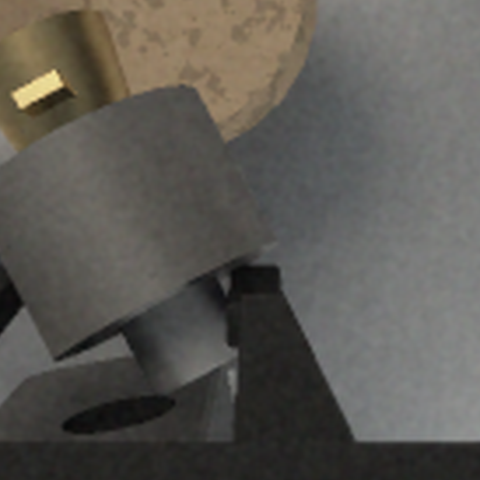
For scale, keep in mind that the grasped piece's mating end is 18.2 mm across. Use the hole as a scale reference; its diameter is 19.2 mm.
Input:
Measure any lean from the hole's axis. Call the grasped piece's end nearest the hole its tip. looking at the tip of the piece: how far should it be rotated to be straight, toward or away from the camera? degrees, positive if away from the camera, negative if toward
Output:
+12.8°
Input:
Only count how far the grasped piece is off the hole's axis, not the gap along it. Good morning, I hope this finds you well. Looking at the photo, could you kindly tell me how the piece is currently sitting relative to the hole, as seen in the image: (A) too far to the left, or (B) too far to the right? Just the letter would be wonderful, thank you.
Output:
B
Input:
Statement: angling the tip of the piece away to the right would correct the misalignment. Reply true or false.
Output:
false
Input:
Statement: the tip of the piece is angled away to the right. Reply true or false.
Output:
true
